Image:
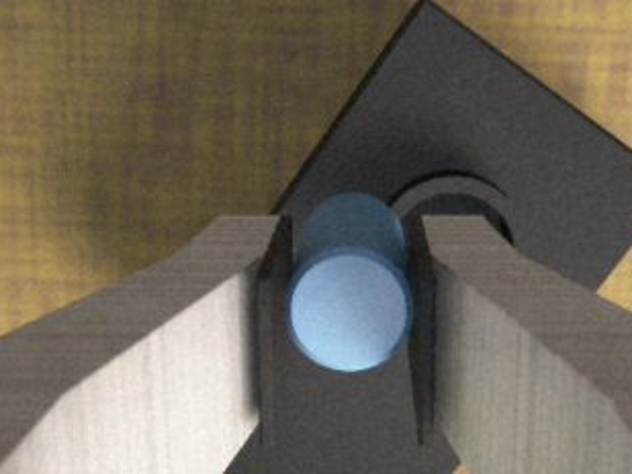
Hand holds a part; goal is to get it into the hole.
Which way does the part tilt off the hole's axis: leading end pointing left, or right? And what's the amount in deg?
0°

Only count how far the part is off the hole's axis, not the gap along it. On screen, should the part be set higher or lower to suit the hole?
lower

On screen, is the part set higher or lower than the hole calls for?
higher

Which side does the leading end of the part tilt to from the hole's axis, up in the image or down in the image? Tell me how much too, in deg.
Up, 2°

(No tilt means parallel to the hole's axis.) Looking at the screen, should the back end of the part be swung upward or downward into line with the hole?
upward

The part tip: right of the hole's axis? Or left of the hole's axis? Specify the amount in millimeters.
Left, 16.9 mm

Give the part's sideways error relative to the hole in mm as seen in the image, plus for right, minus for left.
-16.9 mm
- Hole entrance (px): (452, 254)
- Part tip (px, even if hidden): (353, 241)
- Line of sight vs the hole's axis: 12°
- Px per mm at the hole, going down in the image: 5.7
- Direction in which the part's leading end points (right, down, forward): [0.00, -0.27, 0.96]
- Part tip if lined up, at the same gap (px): (453, 256)
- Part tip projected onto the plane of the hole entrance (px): (353, 238)
